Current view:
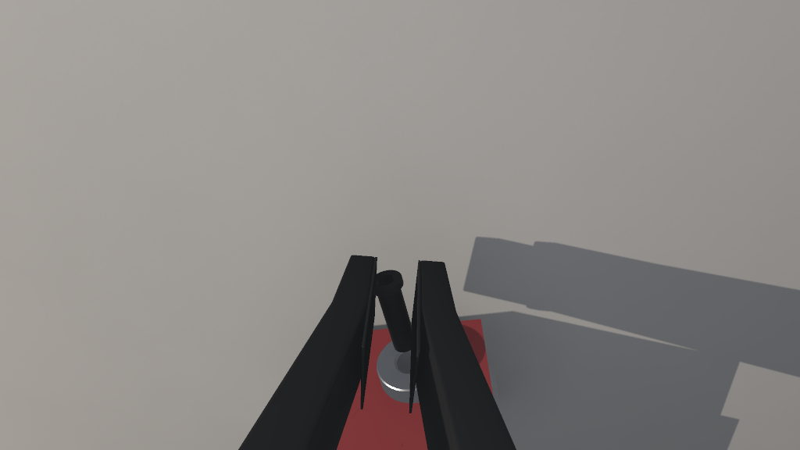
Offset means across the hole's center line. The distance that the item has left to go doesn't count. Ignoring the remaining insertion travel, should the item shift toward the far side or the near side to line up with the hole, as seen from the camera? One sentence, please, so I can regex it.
It should shift toward the far side.
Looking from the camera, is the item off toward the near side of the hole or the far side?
Near side
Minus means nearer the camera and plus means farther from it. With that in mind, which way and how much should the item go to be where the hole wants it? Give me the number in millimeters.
+1.9 mm
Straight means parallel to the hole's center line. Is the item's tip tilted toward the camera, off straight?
Yes.
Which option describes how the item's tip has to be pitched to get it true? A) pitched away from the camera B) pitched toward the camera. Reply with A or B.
A
